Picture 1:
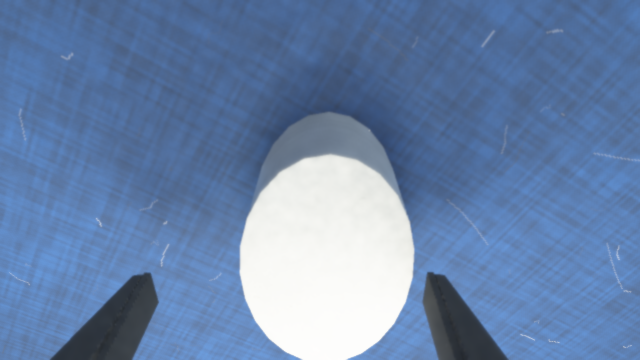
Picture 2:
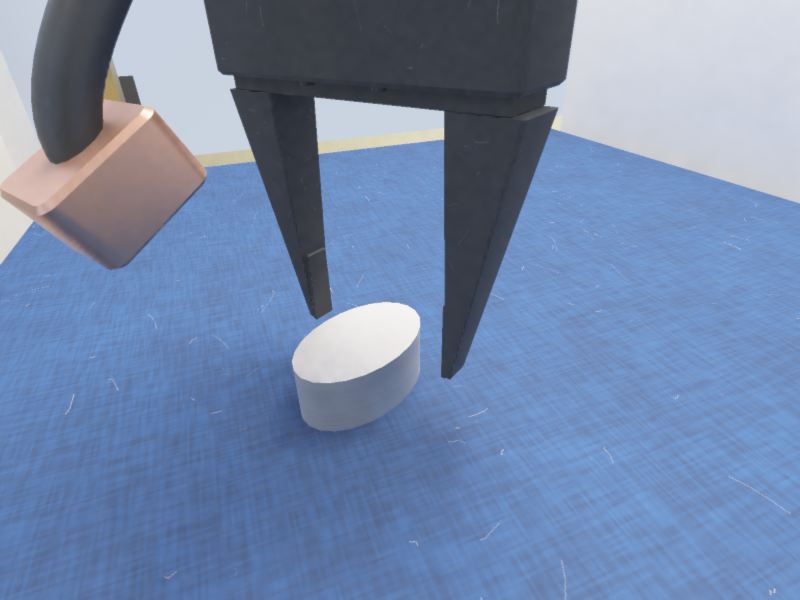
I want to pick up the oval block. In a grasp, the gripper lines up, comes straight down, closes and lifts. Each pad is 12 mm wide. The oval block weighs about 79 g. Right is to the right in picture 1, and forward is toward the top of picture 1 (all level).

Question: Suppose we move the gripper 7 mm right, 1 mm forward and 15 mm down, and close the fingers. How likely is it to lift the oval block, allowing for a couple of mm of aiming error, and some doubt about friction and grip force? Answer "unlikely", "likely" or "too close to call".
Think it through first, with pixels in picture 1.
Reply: Open fingertips: (192, 251) and (435, 251)
Their height above the table: 15 mm
Way in: clear.
The fingers overlap it by 15 mm from their tips.
Width at the pads: 49 mm
Once gripped, the pads press on it head-on.
Weight: about 79 g
Center of mass: (326, 242), 3 mm horizontally from the middle of where it's gripped
The pads can hold that.
Answer: likely
